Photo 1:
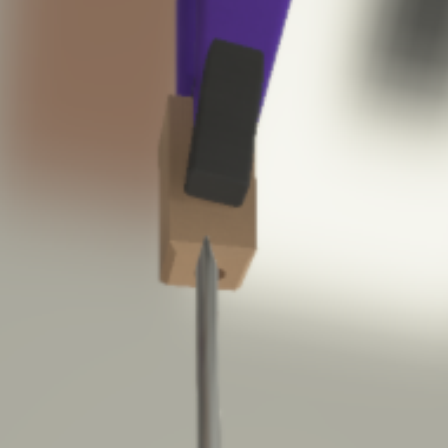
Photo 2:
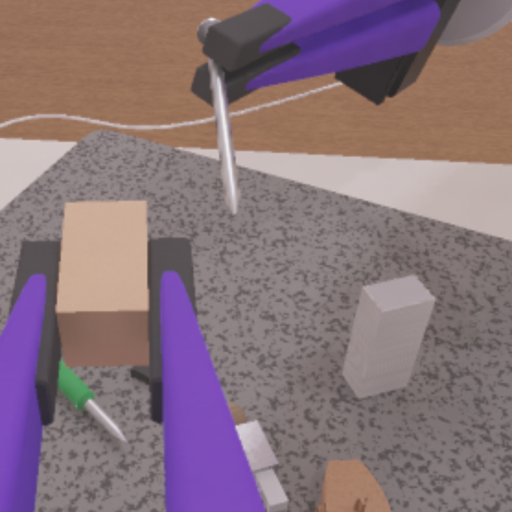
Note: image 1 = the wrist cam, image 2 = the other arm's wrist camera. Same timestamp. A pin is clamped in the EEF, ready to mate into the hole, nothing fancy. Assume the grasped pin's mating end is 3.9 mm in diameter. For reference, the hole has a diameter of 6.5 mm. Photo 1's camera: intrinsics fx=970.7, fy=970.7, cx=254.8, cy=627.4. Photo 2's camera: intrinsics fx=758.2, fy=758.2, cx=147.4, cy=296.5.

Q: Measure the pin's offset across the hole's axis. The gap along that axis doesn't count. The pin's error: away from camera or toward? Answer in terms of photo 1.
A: Toward the camera.
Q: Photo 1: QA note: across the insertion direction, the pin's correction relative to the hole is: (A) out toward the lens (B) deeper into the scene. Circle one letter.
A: B
